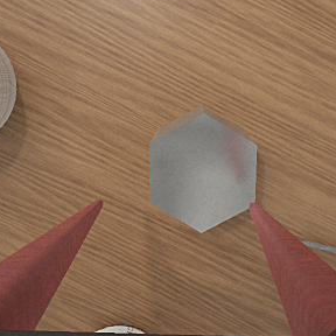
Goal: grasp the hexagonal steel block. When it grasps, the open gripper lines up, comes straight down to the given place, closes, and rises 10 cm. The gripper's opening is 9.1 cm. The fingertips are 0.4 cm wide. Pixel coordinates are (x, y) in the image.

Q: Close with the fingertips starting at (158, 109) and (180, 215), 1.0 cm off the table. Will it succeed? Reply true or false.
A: false
